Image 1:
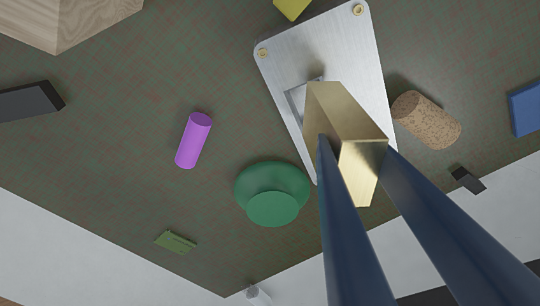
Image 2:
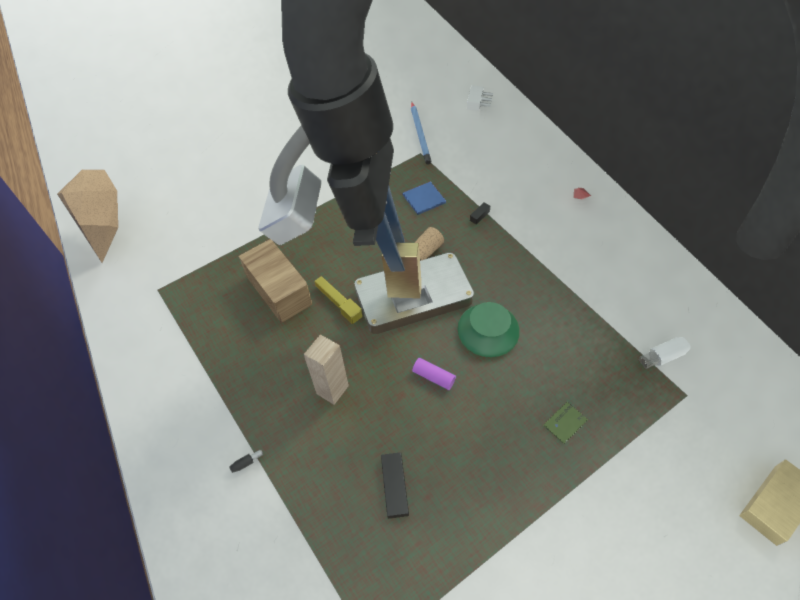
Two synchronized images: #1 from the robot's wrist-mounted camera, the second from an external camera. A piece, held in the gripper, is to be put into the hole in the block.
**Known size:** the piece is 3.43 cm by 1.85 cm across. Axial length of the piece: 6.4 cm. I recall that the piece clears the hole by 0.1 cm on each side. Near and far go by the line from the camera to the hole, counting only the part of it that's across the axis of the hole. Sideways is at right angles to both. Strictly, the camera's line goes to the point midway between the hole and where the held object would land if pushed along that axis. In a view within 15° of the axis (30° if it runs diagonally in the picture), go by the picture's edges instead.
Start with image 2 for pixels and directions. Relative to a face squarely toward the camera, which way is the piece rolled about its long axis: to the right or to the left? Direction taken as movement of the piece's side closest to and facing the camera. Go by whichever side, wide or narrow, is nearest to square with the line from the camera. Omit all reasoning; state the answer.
left

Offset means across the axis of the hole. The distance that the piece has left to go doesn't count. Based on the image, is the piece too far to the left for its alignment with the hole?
Yes

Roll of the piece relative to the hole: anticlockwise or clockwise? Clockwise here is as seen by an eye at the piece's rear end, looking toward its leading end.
clockwise

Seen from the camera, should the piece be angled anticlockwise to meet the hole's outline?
Yes

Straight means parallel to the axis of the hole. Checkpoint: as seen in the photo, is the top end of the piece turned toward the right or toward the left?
left

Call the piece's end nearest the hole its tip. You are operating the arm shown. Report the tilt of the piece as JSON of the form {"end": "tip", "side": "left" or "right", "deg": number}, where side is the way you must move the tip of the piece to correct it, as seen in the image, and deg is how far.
{"end": "tip", "side": "left", "deg": 3}

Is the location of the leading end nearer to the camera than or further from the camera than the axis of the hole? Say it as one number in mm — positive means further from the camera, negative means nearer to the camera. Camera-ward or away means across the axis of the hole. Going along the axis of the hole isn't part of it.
3

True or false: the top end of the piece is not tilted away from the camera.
False

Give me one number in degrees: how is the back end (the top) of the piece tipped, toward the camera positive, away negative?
-5°
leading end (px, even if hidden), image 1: [319, 109]
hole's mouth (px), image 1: [312, 111]
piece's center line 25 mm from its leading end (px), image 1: [330, 129]
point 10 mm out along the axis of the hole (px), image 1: [315, 119]
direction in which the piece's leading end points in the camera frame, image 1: [-0.09, -0.55, 0.83]
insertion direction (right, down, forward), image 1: [-0.02, -0.60, 0.80]
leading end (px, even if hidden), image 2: [404, 291]
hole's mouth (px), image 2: [411, 298]
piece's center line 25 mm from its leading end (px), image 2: [403, 275]
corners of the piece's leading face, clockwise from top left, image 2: [390, 284], [421, 285], [419, 298], [388, 297]
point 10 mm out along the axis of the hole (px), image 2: [411, 293]
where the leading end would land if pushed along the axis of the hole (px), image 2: [405, 297]
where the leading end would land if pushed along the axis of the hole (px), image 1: [316, 101]

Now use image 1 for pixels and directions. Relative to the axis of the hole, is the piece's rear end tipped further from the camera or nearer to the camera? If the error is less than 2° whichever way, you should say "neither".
neither

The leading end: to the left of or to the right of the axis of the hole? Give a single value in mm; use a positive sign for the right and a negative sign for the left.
4
